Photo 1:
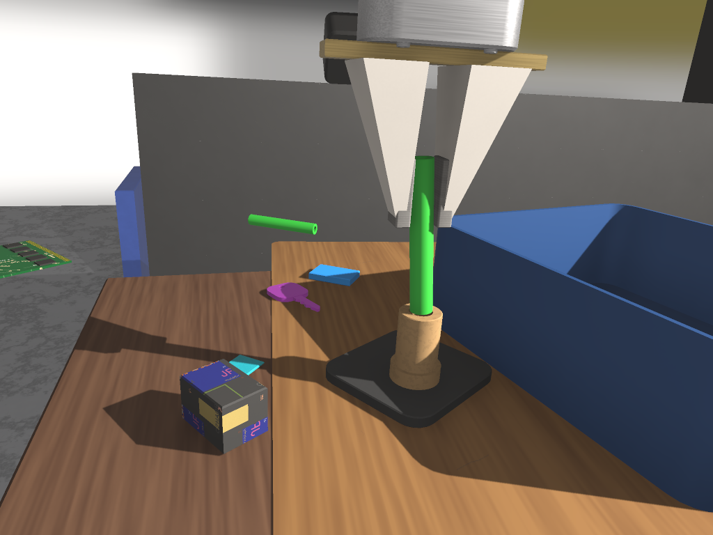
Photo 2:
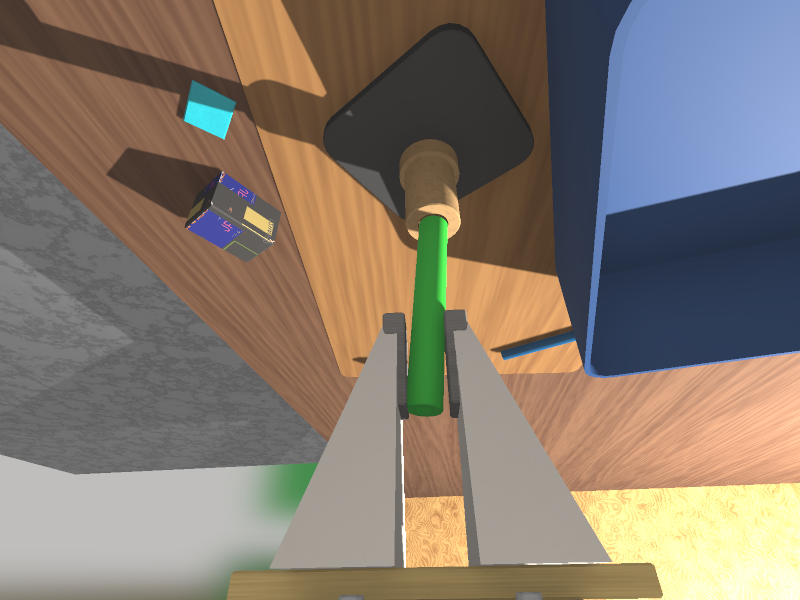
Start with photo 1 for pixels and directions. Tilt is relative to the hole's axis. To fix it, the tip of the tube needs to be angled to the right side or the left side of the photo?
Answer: It needs to be angled to the left side.
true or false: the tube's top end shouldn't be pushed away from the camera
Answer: false
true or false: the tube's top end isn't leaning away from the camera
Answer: true
